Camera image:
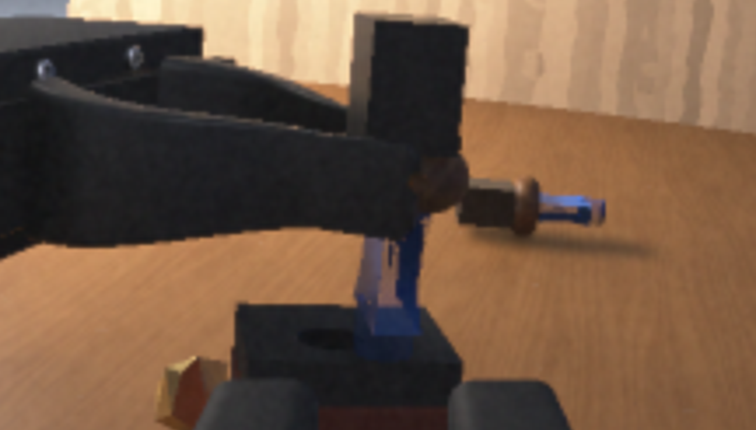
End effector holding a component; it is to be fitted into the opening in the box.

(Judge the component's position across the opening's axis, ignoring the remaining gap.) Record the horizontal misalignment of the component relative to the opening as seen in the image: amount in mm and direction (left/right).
10.1 mm right
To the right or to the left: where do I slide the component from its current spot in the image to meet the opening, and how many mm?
To the left, 10.1 mm
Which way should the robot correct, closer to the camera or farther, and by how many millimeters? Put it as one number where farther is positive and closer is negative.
+7.1 mm
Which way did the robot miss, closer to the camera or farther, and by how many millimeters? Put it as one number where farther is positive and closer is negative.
-7.1 mm
